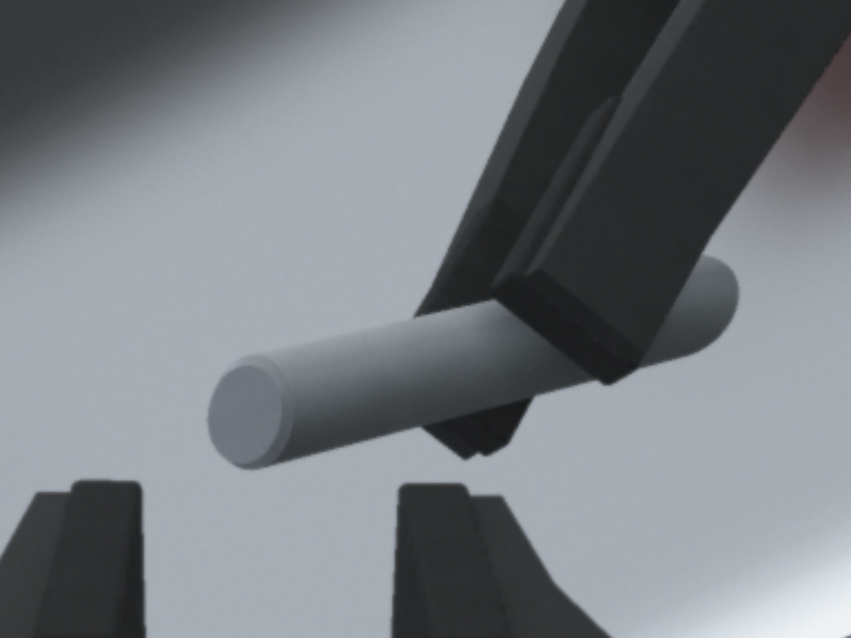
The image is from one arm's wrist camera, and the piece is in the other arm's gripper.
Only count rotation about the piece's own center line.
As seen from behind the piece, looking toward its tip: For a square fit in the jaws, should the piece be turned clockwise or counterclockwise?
clockwise
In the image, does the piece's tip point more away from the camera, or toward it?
toward
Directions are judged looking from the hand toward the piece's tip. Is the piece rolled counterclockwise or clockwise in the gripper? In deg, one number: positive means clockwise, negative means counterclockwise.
-3
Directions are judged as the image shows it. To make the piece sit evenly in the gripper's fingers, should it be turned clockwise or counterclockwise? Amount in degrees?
3 degrees counterclockwise
